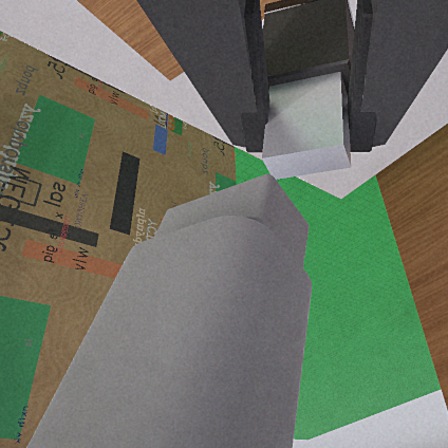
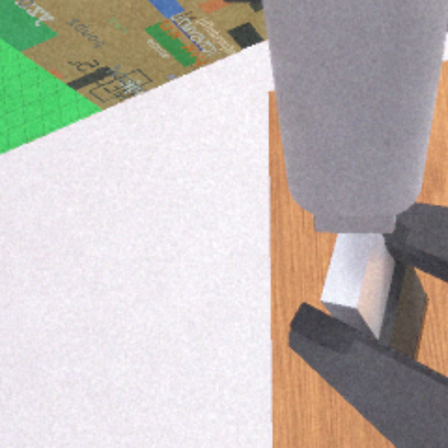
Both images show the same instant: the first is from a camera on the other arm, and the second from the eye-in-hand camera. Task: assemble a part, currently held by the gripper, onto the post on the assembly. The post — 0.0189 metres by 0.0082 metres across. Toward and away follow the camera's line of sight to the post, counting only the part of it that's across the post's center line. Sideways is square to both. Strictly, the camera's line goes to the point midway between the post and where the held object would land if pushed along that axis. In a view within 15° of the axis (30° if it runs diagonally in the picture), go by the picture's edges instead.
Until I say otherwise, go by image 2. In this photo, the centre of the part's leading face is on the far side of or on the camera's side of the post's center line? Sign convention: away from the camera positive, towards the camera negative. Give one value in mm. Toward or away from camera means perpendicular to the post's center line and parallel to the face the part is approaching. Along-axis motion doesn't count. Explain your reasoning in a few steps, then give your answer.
Image 2: leading end at [354, 172], post at [349, 261]
Image 1: leading end at [237, 218], post at [306, 163]
Let g be the gap along the axis, d the offset away from image 2's camera, and s the offset to the right in image 2
s ≈ 10.2 mm
In image 2 it looks 15.0 mm out along the axis: 0.41 g + 0.91 d - 0.06 s = 15.0
In image 1 it looks 12.4 mm out along the axis: 0.77 g + 0.54 d - 0.34 s = 12.4
Solving: g = 12.5 mm, d = 11.5 mm
Answer: 11.5
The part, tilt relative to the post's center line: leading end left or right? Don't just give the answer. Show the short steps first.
Leading end at [354, 172]
50 mm back along its center line: [356, 45]
If it were straight, that would be at [294, 44]
The difference has a component of 53.7 px right
At about 5.81 px/mm, that's 53.7 / 5.81 = 9.2 mm
Its tail end leans asin(9.2 / 50) = 11° that way, so its leading end points left
Answer: left
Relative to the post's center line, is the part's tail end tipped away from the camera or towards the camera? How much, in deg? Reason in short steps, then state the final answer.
Leading end at [354, 172]
50 mm back along its center line: [356, 45]
If it were straight, that would be at [294, 44]
The difference has a component of 26.0 px towards the camera
At about 4.62 px/mm, that's 26.0 / 4.62 = 5.6 mm
Its tail end leans asin(5.6 / 50) = 6° that way, so its leading end points away from the camera
Answer: towards, 6°
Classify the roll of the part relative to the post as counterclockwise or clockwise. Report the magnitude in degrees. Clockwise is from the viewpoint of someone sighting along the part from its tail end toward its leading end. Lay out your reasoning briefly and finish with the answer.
Across its leading end, its midline runs from [316, 172] to [393, 173]
Matched to the post, that would run from [317, 164] to [392, 181]
So it's rolled about 14° counterclockwise
Answer: counterclockwise, 14°
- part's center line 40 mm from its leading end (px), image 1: [177, 408]
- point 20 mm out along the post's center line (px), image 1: [304, 239]
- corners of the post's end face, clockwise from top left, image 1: [261, 158], [343, 144], [351, 167], [273, 179]
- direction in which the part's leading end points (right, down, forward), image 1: [0.11, -0.63, 0.77]
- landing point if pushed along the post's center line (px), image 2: [366, 197]
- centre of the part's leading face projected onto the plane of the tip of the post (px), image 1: [243, 172]
